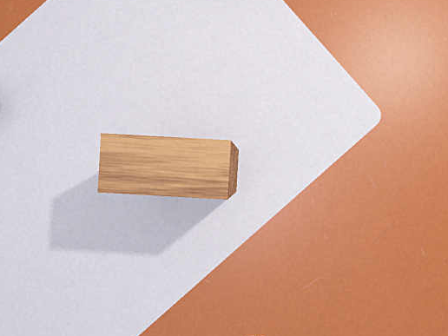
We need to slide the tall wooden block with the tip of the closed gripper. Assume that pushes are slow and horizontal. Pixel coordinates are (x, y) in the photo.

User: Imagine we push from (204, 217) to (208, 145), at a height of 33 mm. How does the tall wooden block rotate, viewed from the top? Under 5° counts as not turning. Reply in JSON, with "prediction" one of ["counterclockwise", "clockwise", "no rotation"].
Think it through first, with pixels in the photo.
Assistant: In the photo, it goes mostly up.
The center of mass is at (180, 167).
The push's line passes right of the center of mass.
Pushing up, right of the center of mass, turns it counterclockwise.
Answer: {"prediction": "counterclockwise"}
